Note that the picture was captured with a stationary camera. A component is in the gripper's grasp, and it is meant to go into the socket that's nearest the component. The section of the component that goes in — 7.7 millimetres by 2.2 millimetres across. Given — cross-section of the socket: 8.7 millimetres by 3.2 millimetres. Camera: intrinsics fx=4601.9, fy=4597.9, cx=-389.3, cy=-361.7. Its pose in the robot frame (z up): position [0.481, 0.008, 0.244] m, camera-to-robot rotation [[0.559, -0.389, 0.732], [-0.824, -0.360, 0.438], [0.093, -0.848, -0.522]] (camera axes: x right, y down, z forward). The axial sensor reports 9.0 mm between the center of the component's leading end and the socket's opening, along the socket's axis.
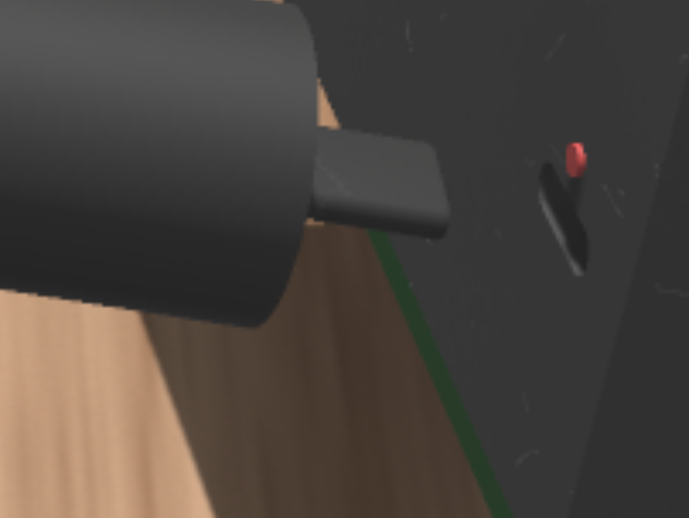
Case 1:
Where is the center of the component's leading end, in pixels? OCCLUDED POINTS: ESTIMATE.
[436, 191]

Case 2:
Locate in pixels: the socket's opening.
[563, 218]

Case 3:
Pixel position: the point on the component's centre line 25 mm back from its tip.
[22, 125]

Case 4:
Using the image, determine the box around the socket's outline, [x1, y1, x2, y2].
[539, 162, 588, 275]

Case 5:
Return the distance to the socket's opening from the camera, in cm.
28.2 cm

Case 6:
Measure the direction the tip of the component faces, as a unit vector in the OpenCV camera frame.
[0.98, 0.17, 0.11]

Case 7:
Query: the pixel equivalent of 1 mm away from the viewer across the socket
6.3

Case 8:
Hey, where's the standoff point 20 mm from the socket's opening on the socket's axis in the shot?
[239, 224]

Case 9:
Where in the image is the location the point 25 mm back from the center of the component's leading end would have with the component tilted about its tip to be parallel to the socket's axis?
[22, 199]

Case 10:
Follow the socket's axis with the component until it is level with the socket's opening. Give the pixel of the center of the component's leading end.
[582, 189]

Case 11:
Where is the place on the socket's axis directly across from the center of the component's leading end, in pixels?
[418, 221]

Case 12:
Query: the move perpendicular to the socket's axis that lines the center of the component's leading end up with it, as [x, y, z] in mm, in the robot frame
[1.1, 1.0, -3.4]

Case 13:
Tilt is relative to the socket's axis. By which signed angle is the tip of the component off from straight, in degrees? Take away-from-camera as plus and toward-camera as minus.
-2°

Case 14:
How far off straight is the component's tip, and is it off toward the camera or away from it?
2°, toward the camera

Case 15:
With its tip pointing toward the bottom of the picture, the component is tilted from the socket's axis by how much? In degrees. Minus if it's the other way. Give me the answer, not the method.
10

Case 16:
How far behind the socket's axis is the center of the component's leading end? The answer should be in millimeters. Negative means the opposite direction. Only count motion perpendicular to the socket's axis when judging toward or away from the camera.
-3.2

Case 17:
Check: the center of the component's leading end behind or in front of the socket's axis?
In front

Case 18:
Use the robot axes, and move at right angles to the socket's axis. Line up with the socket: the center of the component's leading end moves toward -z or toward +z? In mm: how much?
-z, 3.4 mm

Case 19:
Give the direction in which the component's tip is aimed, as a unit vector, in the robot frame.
[0.56, -0.82, -0.11]
